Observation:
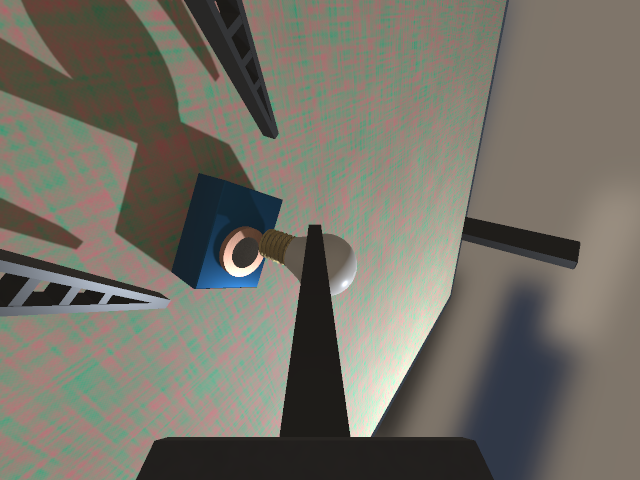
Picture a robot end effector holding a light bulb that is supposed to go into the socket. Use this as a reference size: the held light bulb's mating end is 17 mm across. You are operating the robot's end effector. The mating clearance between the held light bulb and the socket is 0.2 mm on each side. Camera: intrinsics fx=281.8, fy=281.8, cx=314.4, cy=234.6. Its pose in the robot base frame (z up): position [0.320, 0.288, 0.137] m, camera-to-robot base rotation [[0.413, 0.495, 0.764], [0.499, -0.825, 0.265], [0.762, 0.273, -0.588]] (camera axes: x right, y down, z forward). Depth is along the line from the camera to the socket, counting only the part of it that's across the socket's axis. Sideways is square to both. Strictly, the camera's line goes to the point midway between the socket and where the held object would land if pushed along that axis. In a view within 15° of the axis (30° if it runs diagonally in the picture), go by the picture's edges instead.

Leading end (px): x=267, y=242
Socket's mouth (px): x=245, y=252
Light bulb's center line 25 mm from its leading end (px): x=306, y=257
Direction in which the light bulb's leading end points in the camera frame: [-0.87, -0.30, 0.39]
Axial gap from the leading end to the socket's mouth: 2.9 mm
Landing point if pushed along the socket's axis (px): x=264, y=241

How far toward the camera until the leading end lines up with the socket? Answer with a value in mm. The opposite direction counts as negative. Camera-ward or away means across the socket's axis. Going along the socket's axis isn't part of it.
+8.3

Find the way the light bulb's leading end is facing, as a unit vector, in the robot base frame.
[-0.21, -0.09, -0.97]

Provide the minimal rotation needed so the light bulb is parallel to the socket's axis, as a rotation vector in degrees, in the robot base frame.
[5, -12, 0]

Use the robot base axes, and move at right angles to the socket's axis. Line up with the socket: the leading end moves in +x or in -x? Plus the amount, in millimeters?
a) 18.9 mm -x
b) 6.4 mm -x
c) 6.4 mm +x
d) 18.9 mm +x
b

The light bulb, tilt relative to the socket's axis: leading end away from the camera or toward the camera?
Toward

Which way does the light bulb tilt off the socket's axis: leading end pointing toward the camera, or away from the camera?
Toward
